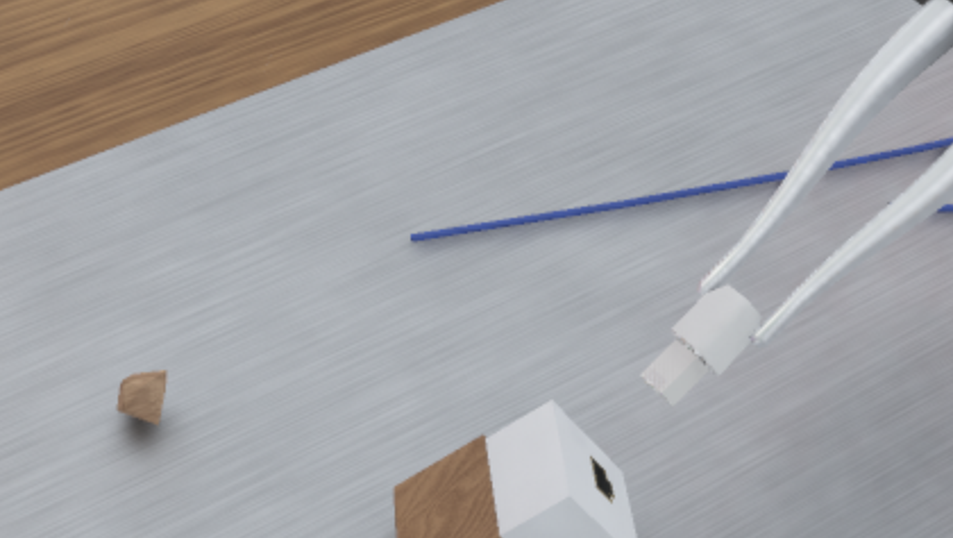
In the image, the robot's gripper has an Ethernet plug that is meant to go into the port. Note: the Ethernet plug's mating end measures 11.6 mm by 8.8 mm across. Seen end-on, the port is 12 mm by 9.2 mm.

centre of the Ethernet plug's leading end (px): (656, 391)
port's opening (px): (601, 479)
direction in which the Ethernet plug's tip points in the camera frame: [-0.71, 0.69, -0.14]
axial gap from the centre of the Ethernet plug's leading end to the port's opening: 27 mm
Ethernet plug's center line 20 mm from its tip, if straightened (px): (715, 356)
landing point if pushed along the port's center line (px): (576, 437)
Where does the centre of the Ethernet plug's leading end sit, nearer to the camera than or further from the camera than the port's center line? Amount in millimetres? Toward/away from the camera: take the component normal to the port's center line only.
1 mm nearer
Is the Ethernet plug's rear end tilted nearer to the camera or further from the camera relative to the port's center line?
further
